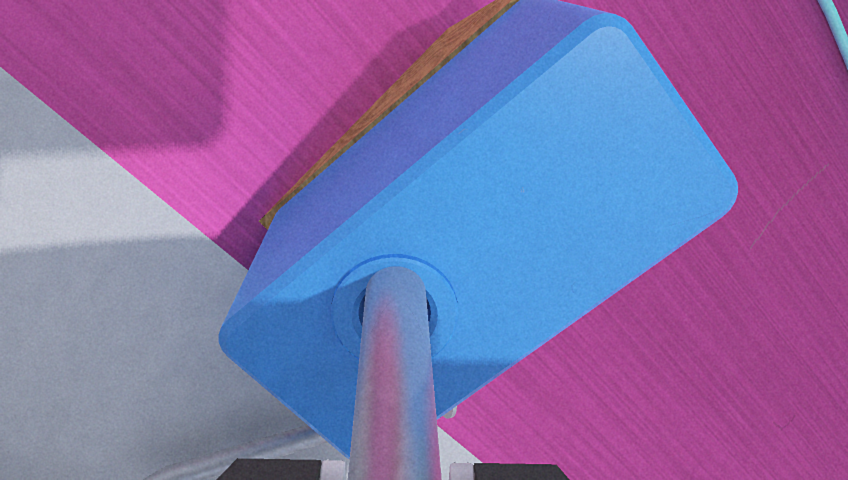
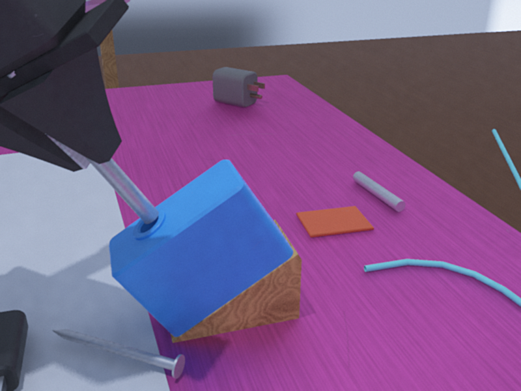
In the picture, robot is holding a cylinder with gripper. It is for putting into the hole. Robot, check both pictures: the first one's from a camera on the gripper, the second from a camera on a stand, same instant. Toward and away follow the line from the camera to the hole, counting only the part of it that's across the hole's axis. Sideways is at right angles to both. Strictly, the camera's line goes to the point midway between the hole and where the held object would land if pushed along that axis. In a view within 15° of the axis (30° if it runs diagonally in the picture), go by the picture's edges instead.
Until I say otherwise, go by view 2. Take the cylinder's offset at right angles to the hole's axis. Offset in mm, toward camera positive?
-2.2 mm
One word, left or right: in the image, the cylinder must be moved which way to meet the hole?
left
